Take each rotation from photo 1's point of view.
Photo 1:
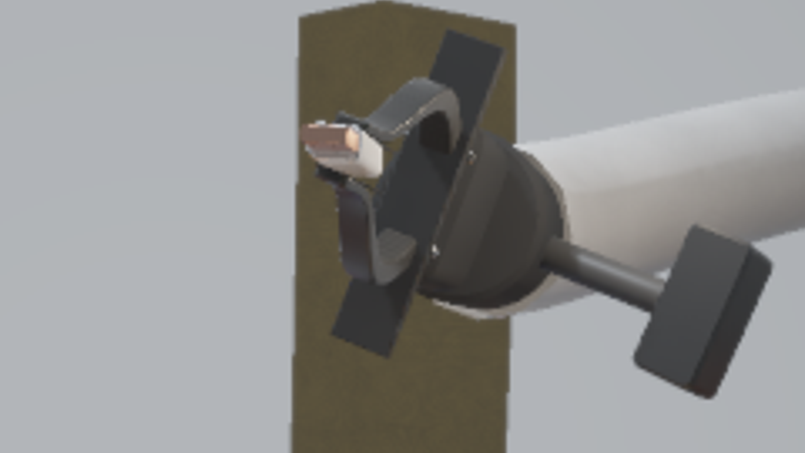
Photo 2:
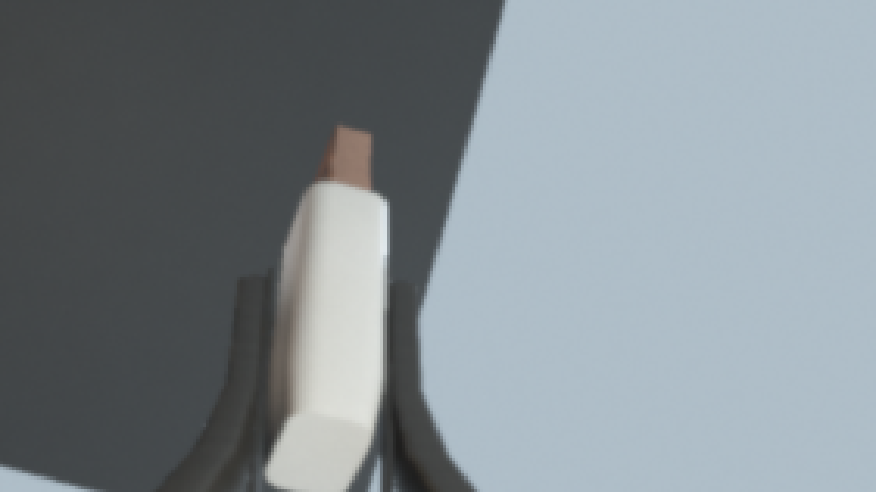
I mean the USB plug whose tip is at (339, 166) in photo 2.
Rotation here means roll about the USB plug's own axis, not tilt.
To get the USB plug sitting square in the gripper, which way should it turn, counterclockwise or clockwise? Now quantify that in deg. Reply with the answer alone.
Clockwise, 15°
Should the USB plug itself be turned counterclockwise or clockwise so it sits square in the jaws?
Clockwise
